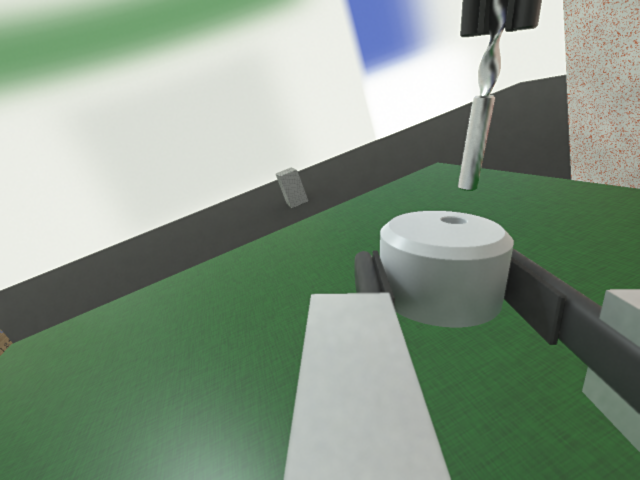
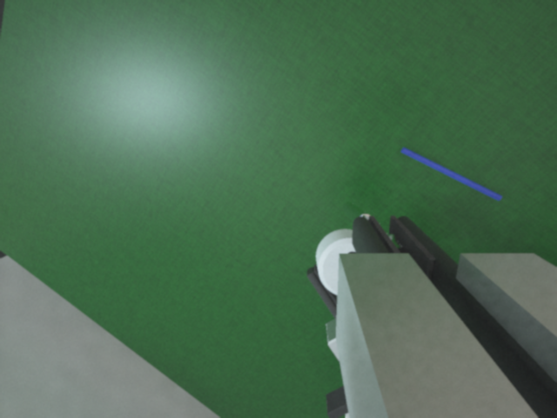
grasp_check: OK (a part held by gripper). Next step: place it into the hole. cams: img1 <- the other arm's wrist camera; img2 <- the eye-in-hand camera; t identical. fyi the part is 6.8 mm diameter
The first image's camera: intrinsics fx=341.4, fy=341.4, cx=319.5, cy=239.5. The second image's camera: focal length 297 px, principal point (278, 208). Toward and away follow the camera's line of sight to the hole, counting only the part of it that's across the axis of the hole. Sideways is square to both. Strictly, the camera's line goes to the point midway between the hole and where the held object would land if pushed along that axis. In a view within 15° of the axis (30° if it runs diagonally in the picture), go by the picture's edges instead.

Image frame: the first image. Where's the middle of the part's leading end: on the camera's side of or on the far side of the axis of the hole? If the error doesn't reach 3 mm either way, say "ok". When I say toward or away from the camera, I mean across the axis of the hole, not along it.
Far side
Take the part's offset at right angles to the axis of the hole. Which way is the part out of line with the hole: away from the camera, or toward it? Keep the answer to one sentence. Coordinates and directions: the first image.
It is out of line away from the camera.
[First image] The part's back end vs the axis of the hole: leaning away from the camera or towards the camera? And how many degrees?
1° towards
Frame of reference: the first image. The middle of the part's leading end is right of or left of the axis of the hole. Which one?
Right
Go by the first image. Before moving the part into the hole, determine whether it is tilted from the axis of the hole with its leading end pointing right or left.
Left
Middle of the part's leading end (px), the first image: (467, 189)
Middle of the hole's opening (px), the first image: (453, 219)
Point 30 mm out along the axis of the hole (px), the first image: (465, 117)
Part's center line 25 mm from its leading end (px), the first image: (480, 118)
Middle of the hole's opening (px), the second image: (352, 257)
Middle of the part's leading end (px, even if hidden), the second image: (348, 207)
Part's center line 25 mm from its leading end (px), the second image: (360, 218)
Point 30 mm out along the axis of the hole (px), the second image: (363, 279)
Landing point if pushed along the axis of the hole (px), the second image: (347, 206)
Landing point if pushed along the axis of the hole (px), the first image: (466, 197)
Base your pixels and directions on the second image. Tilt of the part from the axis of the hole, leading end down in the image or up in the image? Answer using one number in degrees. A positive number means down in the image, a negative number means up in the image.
0
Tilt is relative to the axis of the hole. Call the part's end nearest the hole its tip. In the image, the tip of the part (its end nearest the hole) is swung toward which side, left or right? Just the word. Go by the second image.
left
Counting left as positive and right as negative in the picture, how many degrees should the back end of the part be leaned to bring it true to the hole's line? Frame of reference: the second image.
3°
